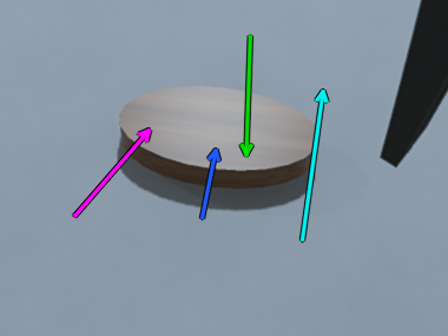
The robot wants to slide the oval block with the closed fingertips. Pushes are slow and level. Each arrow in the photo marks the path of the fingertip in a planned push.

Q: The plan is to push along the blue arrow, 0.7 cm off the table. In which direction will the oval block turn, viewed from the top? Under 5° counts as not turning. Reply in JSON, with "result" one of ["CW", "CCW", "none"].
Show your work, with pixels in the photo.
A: The push goes from [202, 217] to [215, 150].
In the photo, it goes mostly up.
The center of mass is at [218, 137].
The push's line passes through the center of mass.
Pushing up, through the center of mass, slides it with almost no turn.
Answer: {"result": "none"}
